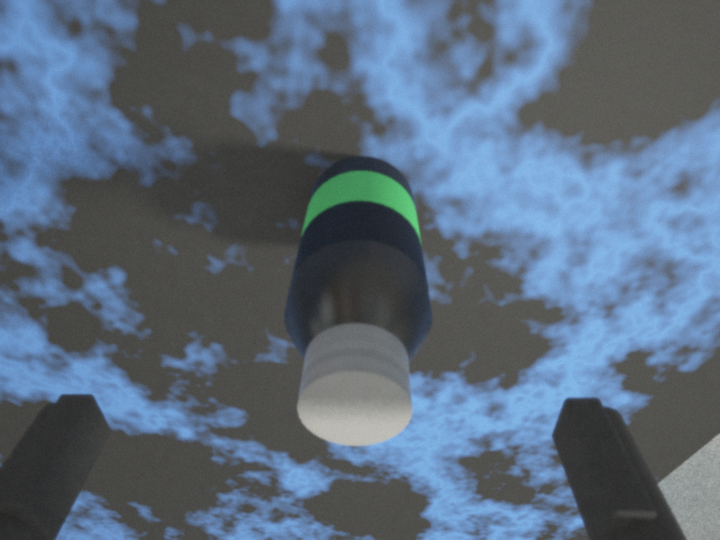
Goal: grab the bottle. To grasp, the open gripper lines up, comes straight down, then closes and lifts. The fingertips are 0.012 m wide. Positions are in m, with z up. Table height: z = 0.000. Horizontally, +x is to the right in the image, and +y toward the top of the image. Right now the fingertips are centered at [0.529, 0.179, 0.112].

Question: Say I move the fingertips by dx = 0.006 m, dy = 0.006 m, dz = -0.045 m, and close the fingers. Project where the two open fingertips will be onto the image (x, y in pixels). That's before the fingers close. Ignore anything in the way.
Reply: [184, 281] and [532, 282]

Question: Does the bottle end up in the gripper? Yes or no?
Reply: Yes

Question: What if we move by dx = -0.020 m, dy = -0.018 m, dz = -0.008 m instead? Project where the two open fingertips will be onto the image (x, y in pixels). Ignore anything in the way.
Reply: [66, 432] and [456, 435]

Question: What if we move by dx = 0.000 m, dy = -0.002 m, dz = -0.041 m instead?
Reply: [168, 309] and [511, 310]

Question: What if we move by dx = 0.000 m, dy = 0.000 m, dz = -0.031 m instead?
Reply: [154, 324] and [521, 326]

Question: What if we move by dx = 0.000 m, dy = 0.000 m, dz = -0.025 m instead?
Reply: [146, 338] and [527, 340]

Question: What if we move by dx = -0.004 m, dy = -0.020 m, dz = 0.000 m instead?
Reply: [112, 462] and [521, 467]

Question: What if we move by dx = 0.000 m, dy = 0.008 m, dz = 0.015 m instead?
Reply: [58, 448] and [590, 454]

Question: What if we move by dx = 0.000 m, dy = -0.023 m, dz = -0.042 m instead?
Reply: [183, 354] and [499, 356]
